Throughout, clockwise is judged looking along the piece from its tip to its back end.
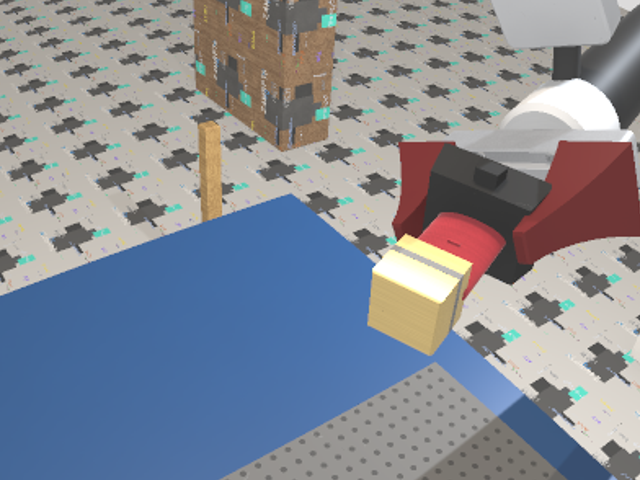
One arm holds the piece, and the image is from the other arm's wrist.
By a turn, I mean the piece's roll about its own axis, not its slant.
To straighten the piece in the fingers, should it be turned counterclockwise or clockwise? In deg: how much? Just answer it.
24° counterclockwise

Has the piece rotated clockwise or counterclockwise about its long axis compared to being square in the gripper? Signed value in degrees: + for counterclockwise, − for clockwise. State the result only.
-24

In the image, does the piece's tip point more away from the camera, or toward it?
Toward
